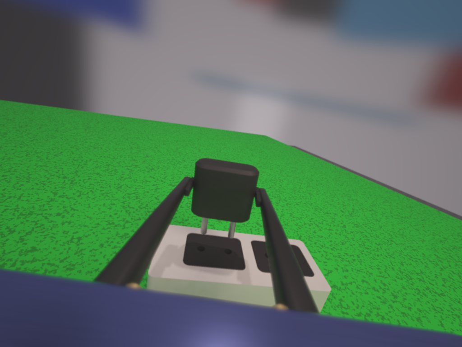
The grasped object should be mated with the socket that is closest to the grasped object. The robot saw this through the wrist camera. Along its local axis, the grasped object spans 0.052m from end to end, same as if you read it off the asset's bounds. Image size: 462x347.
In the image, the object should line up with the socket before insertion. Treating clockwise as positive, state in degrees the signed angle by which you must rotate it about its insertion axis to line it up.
-7°

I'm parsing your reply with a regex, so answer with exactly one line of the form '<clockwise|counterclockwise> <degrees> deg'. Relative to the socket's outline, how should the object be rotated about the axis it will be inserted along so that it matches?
counterclockwise 7 deg

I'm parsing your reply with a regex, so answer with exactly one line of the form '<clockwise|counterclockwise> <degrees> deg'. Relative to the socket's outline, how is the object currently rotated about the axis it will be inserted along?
clockwise 7 deg

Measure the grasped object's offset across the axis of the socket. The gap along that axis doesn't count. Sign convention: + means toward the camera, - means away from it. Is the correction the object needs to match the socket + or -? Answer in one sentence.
The correction is +.

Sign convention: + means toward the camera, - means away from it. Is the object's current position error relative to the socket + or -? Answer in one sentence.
The error is -.

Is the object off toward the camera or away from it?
away

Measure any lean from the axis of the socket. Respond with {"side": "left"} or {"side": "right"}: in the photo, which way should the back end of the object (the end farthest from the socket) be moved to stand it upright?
{"side": "right"}

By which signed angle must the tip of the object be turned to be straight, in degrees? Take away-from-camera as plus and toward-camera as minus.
-3°

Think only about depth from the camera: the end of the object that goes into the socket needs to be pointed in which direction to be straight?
Toward the camera
